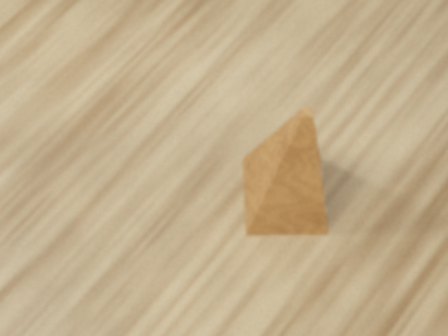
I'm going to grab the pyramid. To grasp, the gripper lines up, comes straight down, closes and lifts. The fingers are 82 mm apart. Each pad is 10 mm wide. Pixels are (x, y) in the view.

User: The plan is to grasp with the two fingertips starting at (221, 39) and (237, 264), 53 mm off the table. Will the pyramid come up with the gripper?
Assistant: No
